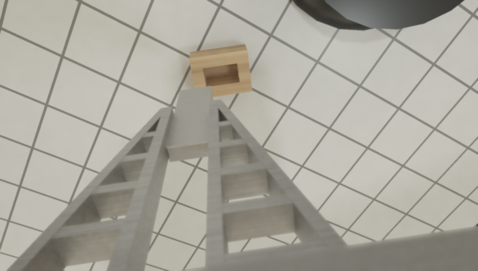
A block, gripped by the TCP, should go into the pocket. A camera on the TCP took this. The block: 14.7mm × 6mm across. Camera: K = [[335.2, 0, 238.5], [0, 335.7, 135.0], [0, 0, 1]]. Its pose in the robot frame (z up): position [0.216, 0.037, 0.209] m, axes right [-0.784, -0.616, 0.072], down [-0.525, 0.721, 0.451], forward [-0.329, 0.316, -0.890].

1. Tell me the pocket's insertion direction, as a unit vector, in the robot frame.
[0.00, 0.00, -1.00]
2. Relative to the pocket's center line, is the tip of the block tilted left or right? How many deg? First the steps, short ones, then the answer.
Tip at (196, 93)
50 mm back along its center line: (190, 142)
If it were straight, that would be at (190, 142)
The difference has a component of 0.0 px right
At about 2.92 px/mm, that's 0.0 / 2.92 = 0.0 mm
Its back end leans asin(0.0 / 50) = 0° that way
Final answer: 0 degrees
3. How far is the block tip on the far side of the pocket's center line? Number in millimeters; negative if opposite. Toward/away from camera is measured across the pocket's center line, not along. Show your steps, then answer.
Tip at (196, 93), pocket at (221, 75)
Gap along the axis ≈ 40.0 mm
Pushed straight in, it lands at (199, 70)
Its miss has a component of 4.5 px closer to the camera
Scale that way ≈ 1.66 px/mm
Offset = 4.5 / 1.66 = 2.7 mm
Final answer: -2.7
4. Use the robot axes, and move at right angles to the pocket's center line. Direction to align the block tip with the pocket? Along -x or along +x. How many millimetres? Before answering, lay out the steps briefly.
Move right ≈ 13.0 mm, along [-0.82, -0.58, 0.00]
Move farther from the camera ≈ 2.7 mm, along [-0.58, 0.82, 0.00]
x: 13.0 × -0.82 + 2.7 × -0.58 = -12.2 mm
Final answer: 12.2 mm -x
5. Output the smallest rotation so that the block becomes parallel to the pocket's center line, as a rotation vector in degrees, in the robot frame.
[0, 0, 0]
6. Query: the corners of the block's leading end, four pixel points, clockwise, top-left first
(181, 90), (210, 86), (211, 96), (183, 100)
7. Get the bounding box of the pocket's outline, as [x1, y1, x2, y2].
[202, 63, 239, 87]
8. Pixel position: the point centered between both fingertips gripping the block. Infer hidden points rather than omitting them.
(192, 112)
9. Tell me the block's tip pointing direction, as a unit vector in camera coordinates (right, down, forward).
[-0.07, -0.45, 0.89]
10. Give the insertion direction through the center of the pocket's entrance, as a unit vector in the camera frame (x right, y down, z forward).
[-0.07, -0.45, 0.89]
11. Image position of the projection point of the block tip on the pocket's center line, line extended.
(223, 99)
